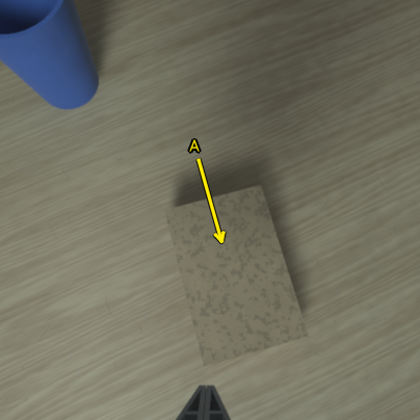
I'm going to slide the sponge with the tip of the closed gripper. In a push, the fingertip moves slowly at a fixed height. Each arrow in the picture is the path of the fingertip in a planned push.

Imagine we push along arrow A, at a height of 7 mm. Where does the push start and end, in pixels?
From (198, 159) to (221, 241)

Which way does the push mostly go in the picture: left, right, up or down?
down

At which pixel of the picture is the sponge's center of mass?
(233, 273)

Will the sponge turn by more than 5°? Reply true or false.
false
